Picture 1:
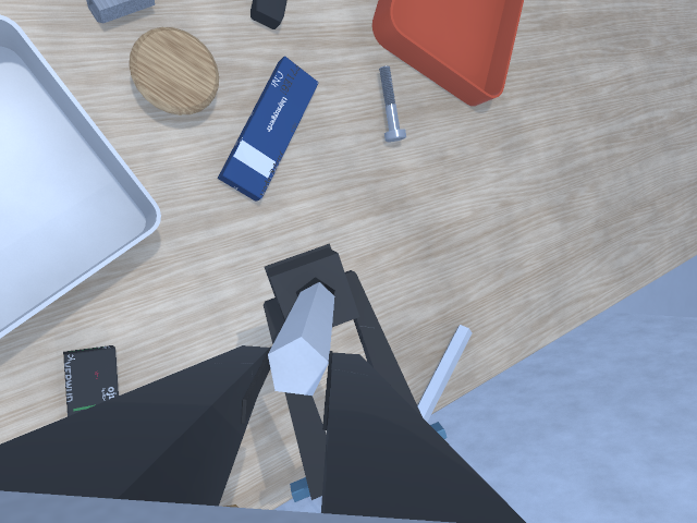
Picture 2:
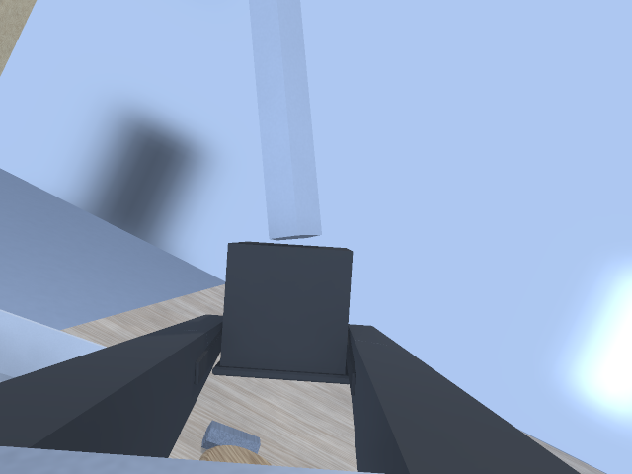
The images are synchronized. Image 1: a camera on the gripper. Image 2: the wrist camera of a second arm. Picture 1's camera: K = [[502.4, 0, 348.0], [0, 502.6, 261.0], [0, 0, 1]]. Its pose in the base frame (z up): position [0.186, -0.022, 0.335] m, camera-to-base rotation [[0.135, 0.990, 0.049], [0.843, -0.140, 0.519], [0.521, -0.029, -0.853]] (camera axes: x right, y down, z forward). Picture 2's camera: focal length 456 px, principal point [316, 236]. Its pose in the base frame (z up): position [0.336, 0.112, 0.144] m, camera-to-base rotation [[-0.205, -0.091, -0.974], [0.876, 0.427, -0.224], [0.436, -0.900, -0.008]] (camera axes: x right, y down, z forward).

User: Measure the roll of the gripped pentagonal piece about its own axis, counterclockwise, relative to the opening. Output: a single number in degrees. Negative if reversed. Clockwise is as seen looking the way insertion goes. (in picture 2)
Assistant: -8
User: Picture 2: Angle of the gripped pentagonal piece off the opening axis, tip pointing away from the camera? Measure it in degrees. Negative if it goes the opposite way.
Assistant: -4
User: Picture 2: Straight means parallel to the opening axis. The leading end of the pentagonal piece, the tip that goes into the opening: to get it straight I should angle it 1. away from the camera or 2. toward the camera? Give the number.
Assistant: 1
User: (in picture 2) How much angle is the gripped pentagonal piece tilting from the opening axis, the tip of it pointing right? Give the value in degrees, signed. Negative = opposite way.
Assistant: 9
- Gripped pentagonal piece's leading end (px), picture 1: [317, 299]
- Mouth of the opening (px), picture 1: [315, 297]
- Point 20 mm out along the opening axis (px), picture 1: [321, 306]
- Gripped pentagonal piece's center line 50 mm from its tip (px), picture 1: [309, 324]
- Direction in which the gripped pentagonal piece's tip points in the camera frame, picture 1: [-0.01, -0.09, 1.00]
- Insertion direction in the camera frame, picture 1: [-0.18, -0.11, 0.98]
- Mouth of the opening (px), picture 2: [294, 245]
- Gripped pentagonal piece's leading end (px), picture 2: [294, 237]
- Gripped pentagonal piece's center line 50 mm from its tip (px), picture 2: [279, 66]
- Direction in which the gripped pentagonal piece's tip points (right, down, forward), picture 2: [0.09, 0.99, -0.06]
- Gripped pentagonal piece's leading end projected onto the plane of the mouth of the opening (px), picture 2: [294, 245]
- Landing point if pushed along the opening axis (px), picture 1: [316, 298]
